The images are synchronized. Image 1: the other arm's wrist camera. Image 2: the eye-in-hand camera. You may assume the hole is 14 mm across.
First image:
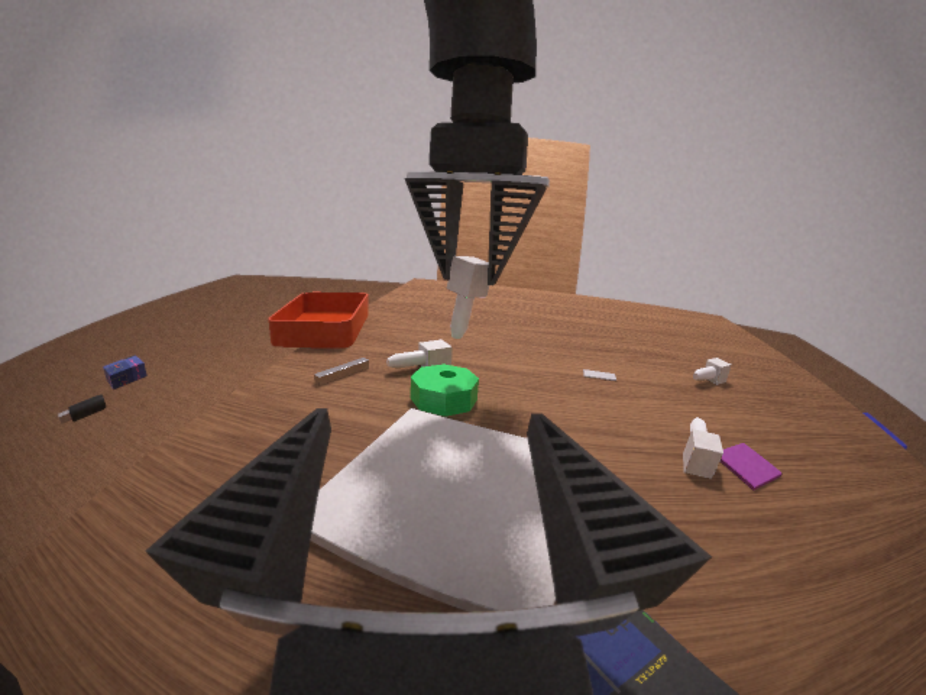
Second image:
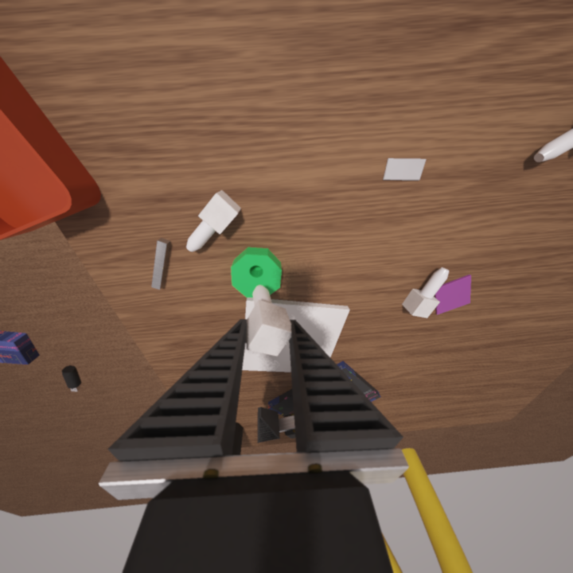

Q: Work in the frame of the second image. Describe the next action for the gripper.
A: Tilt the grasped peg's rear end 9° left, pivoting on its tip. Move the grasped peg 5.3 mm left and 1.0 mm to the far side. Then guide it straight in.
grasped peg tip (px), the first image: [456, 337]
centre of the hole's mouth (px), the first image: [447, 374]
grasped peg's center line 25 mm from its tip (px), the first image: [463, 307]
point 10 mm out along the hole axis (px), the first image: [448, 362]
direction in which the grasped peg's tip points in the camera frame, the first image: [-0.22, 0.90, 0.38]
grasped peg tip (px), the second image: [259, 288]
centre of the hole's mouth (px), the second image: [256, 271]
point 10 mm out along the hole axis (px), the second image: [255, 276]
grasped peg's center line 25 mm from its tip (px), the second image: [263, 305]
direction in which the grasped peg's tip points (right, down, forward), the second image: [-0.22, -0.51, 0.83]
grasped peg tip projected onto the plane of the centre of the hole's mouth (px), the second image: [261, 271]
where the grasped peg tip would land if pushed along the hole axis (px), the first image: [454, 375]
